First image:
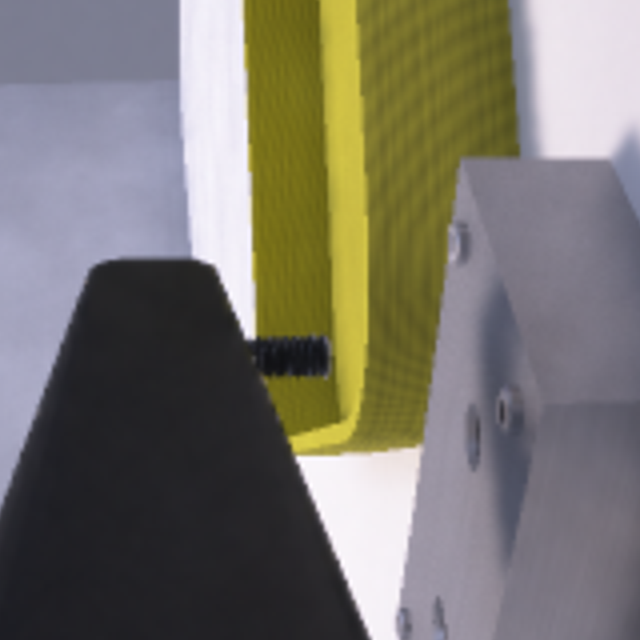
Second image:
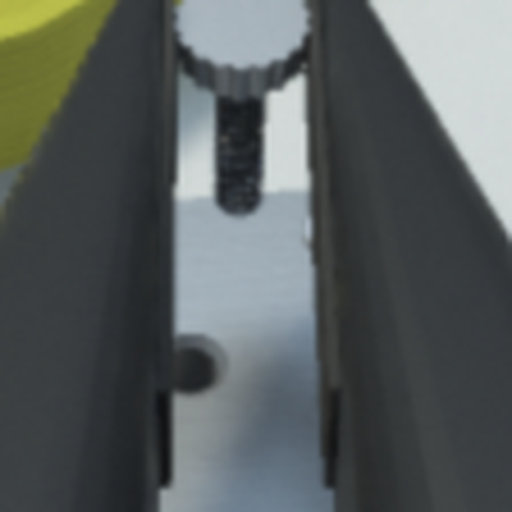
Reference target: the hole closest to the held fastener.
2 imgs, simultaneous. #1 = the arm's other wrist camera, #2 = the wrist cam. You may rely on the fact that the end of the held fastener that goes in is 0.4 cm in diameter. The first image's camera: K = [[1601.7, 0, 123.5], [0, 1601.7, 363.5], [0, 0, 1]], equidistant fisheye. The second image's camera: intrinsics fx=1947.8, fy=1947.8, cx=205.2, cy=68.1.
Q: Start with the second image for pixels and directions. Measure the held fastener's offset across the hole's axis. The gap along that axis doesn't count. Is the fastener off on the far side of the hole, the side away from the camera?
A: Yes
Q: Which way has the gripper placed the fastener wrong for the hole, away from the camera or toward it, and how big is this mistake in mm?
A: Away from the camera, 6.6 mm.
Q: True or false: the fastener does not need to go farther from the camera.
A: True
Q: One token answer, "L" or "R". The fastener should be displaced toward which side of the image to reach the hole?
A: L
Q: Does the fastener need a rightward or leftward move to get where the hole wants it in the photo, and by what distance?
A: Leftward, 4.0 mm
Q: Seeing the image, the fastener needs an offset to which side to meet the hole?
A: The left
